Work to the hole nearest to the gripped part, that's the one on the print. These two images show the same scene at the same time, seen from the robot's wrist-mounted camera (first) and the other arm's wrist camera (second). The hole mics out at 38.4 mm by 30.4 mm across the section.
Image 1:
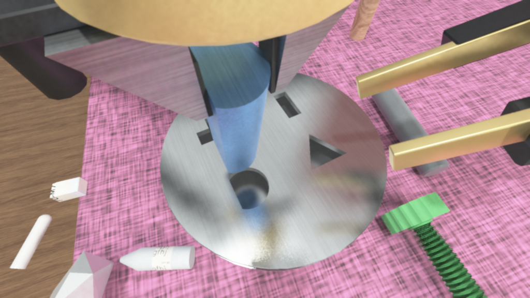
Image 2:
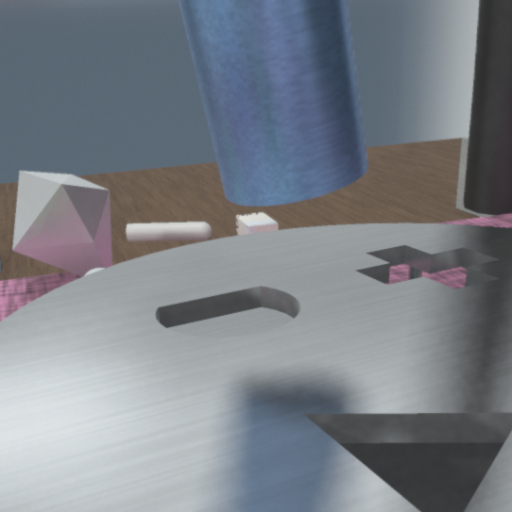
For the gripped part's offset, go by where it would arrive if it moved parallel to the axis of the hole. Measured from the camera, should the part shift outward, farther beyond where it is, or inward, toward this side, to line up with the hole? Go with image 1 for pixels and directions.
Inward
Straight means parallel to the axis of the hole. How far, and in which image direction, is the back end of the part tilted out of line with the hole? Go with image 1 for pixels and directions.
3° to the right
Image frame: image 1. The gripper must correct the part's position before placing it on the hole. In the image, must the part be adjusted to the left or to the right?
To the right
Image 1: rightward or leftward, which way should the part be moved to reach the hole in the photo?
rightward
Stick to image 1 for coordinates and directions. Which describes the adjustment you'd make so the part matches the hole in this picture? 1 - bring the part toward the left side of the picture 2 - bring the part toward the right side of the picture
2
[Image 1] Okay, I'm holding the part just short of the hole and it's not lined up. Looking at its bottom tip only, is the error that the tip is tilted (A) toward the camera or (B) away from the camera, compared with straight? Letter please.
B
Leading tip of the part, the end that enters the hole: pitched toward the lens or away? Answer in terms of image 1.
Away
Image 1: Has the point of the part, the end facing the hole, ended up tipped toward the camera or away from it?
Away from it
